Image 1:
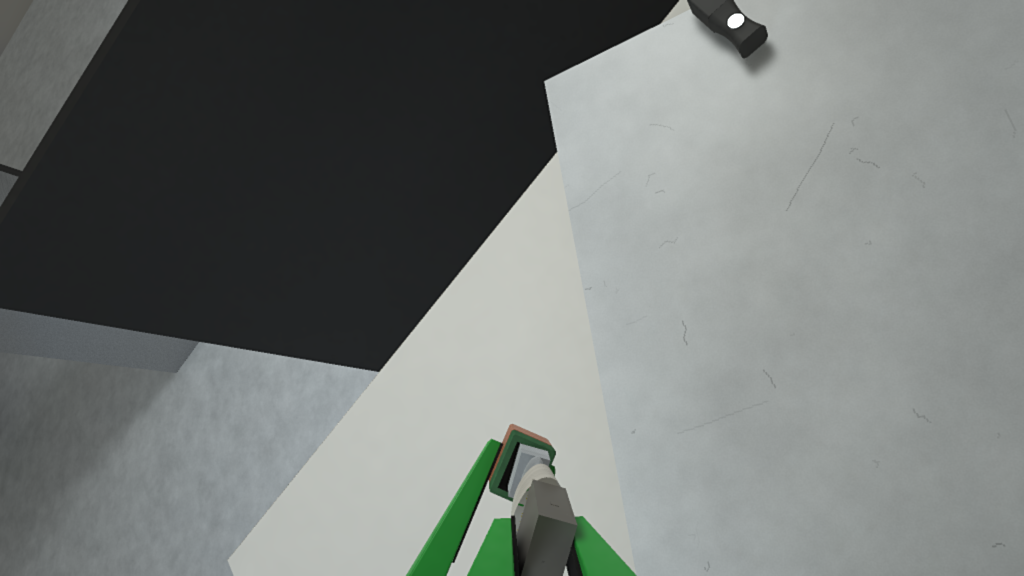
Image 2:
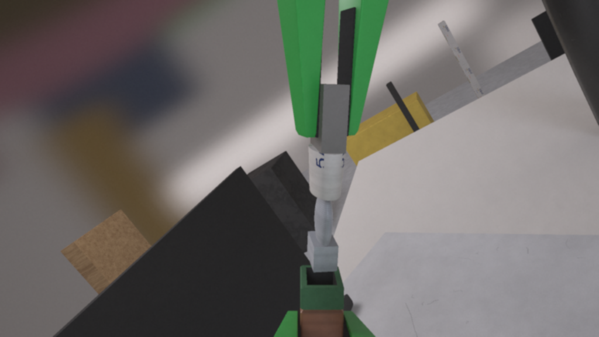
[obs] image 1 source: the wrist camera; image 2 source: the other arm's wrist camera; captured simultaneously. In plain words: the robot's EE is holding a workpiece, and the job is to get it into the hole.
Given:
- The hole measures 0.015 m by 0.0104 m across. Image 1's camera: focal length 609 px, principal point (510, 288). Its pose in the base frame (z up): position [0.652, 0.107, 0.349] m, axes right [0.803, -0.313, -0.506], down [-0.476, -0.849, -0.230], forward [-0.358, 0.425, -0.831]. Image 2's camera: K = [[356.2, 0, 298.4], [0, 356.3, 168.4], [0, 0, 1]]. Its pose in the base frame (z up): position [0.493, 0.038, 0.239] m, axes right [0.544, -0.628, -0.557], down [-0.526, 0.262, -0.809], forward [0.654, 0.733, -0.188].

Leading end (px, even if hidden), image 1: (527, 467)
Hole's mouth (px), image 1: (522, 471)
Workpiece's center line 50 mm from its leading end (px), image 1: (538, 540)
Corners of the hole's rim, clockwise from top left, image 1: (517, 441), (548, 455), (528, 501), (497, 487)
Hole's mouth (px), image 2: (320, 275)
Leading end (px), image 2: (321, 262)
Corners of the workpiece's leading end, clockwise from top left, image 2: (307, 255), (328, 254), (336, 271), (313, 272)
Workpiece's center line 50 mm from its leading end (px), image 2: (327, 126)
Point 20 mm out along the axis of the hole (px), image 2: (321, 221)
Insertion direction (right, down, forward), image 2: [0.00, 0.99, 0.13]
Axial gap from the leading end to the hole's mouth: 4 mm
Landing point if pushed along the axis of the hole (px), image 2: (321, 273)
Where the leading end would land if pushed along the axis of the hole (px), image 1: (526, 465)

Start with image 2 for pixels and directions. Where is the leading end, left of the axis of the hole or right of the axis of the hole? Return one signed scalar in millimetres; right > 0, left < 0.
0

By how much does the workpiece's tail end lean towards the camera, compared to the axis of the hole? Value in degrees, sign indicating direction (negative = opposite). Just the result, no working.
6

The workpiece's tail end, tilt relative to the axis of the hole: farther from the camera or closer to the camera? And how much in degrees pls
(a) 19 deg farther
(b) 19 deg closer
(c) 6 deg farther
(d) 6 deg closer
d

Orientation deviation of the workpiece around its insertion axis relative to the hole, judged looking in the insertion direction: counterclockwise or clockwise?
counterclockwise

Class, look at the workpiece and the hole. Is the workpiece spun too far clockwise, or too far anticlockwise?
anticlockwise

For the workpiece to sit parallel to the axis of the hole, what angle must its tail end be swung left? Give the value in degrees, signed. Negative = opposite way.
2

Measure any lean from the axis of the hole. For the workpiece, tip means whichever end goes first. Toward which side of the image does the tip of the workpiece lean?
Left

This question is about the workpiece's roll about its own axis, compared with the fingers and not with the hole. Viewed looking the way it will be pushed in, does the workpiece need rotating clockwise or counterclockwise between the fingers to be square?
counterclockwise

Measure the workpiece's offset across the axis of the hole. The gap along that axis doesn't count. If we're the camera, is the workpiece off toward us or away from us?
away from us

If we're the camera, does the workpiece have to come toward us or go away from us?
toward us

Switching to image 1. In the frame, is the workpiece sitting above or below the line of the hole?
Above
